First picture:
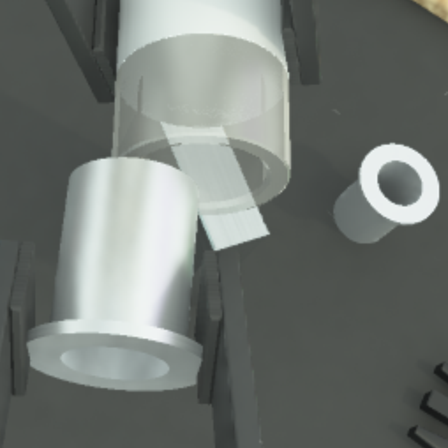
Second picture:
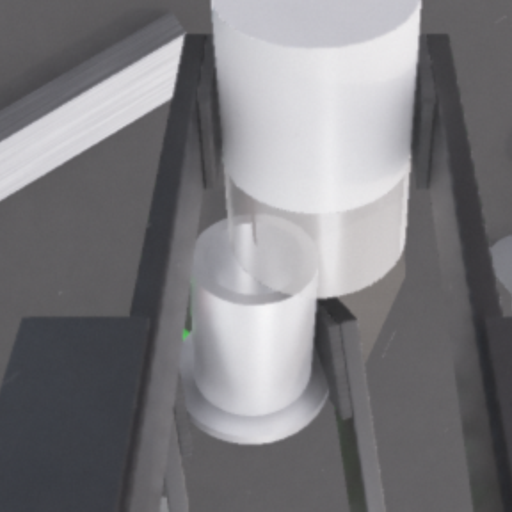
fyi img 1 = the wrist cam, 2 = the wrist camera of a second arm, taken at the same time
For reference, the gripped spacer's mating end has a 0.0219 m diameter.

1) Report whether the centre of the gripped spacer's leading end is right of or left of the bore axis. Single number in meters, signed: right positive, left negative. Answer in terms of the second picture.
-0.011
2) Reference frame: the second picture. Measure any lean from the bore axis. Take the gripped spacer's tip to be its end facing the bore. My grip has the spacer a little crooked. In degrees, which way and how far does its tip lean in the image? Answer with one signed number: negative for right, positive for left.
-3°
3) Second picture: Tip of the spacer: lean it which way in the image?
Left
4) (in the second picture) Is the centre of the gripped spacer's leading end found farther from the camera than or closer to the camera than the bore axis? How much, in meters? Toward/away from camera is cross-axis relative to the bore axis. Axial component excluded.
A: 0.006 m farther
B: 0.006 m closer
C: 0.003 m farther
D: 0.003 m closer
D
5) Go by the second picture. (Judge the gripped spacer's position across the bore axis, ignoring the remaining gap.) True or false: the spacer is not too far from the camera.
True
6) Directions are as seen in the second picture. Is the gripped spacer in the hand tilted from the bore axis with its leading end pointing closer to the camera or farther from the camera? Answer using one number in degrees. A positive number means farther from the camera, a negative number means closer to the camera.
1
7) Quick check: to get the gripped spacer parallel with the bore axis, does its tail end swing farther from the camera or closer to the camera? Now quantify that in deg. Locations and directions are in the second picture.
1 deg farther
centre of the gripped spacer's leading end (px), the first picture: (133, 189)
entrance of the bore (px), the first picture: (200, 178)
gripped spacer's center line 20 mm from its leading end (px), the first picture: (121, 301)
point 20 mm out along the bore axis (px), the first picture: (198, 289)
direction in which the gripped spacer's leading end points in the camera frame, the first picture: [0.09, -0.92, 0.37]
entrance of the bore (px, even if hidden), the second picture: (317, 232)
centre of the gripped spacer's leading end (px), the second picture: (254, 257)
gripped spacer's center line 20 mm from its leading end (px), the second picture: (252, 337)
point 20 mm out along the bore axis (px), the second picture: (317, 311)
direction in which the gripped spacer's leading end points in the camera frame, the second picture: [0.05, -0.83, -0.55]
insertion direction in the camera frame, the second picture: [0.00, -0.82, -0.57]
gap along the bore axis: 0.003 m
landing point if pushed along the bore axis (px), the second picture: (254, 245)
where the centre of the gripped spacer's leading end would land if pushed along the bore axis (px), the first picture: (134, 174)
